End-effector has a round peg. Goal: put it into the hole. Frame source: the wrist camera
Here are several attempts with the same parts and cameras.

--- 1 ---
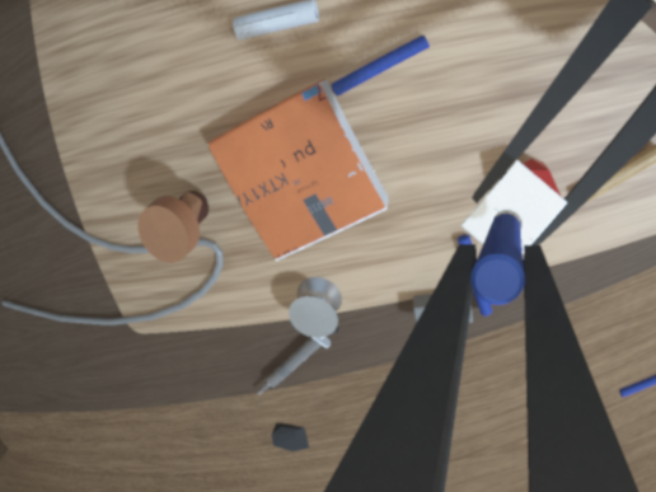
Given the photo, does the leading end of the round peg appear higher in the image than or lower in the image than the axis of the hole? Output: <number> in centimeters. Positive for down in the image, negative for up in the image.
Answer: 0.00
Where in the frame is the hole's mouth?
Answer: (506, 224)

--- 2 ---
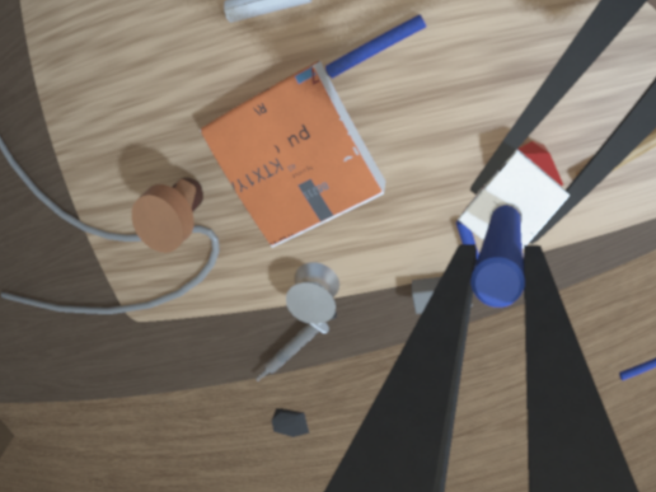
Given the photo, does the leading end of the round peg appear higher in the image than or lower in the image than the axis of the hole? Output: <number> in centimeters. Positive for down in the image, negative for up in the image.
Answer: 0.01
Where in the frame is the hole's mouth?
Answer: (505, 217)

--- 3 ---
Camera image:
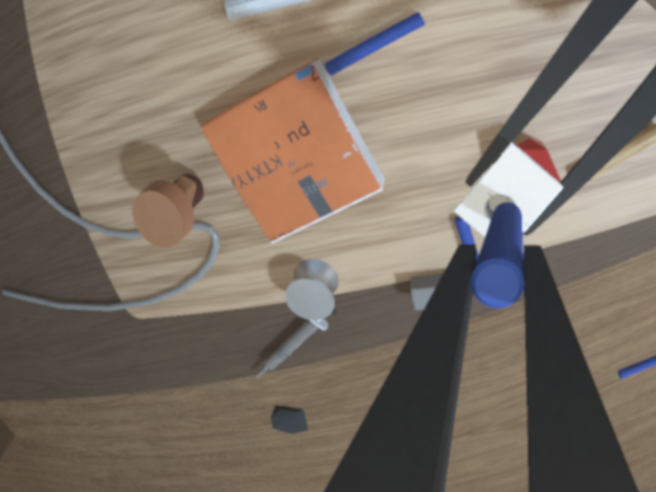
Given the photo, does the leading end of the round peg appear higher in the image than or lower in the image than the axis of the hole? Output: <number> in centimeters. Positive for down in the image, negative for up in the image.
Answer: 0.16
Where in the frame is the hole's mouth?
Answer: (500, 209)

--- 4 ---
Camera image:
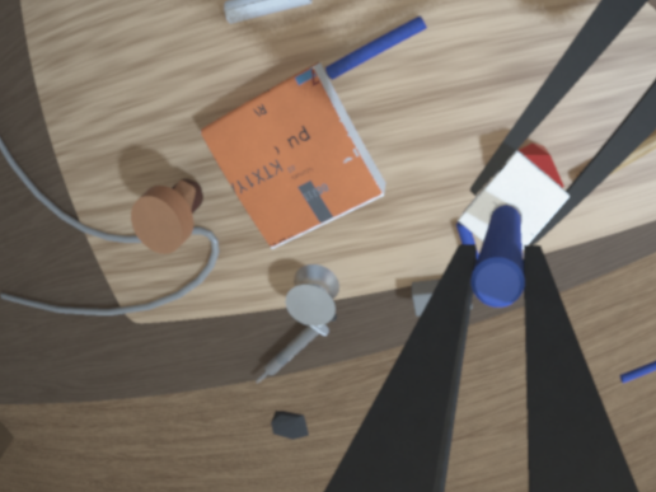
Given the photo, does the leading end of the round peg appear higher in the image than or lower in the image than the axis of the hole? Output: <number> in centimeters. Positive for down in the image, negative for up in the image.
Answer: 0.00
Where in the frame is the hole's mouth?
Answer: (505, 218)

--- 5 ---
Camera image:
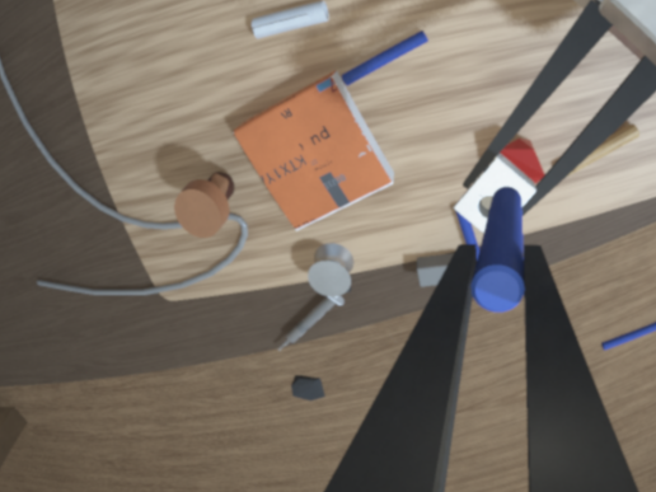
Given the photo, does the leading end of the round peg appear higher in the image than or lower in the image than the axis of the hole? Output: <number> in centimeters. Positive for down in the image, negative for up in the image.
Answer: -1.16
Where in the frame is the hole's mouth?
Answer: (488, 207)

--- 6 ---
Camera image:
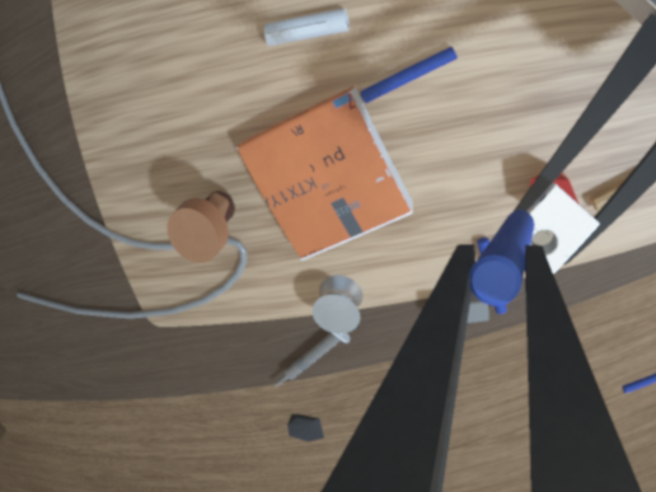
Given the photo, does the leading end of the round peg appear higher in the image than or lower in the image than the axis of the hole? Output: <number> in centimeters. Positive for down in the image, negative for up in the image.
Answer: -0.98
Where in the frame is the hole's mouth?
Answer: (544, 242)

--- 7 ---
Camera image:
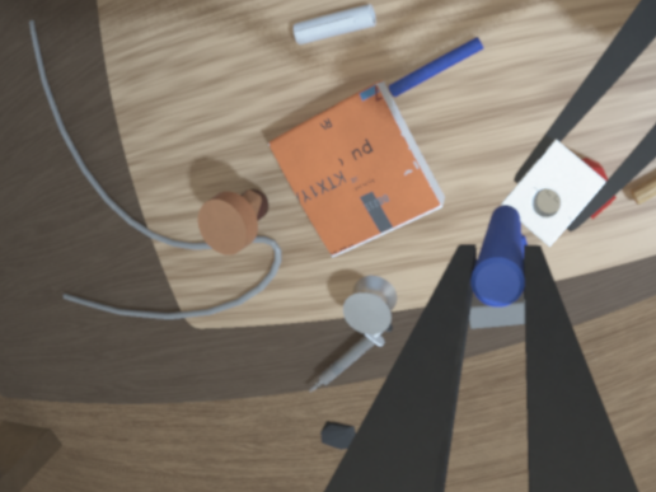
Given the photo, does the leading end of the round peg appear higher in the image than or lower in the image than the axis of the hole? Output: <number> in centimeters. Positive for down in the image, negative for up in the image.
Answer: 0.44
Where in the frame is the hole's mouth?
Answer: (545, 202)
